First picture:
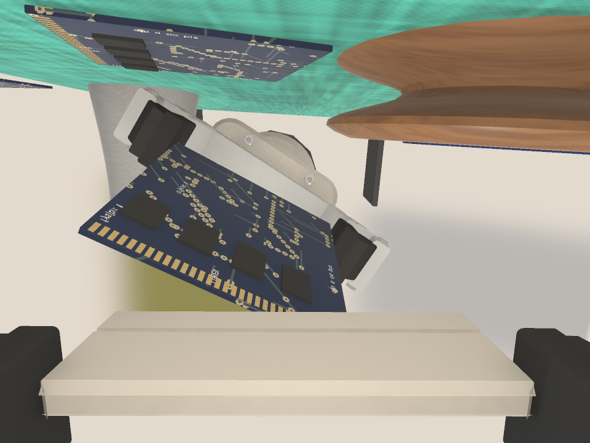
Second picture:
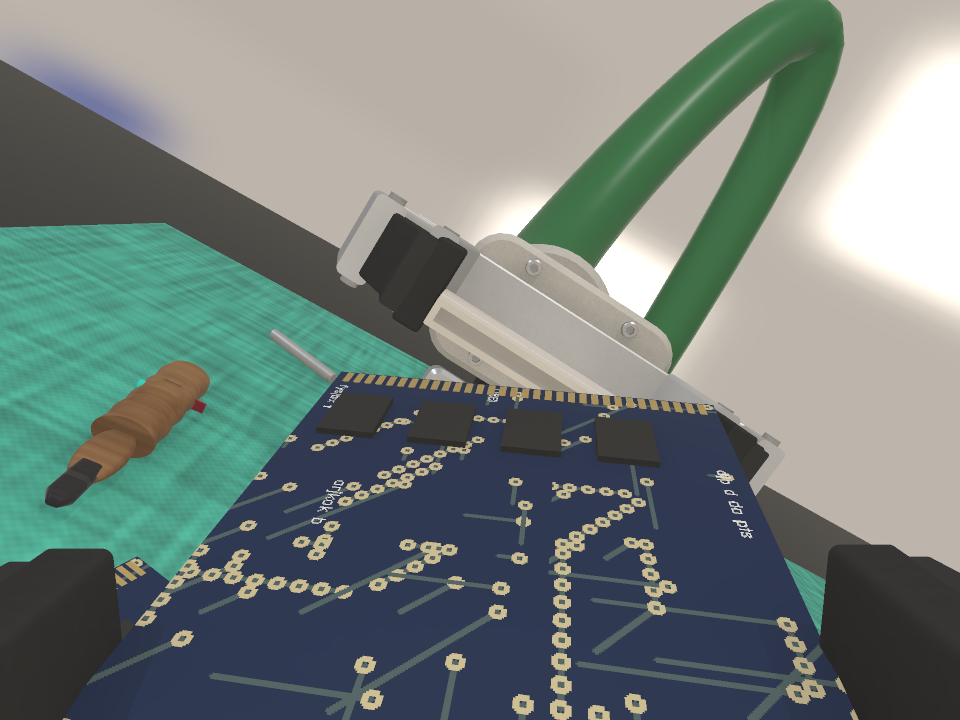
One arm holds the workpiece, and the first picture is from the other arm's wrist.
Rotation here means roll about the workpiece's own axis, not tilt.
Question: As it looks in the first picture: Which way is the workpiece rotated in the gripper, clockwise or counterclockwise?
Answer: Counterclockwise
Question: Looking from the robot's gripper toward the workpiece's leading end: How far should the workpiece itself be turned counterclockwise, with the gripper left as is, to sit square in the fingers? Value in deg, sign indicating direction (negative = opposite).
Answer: 2
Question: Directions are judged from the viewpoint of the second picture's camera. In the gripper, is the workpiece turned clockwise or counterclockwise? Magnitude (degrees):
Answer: Clockwise, 2 deg
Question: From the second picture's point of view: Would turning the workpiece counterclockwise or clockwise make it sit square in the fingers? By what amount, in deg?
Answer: Counterclockwise, 2 deg
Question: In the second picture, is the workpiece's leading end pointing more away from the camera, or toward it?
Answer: Away
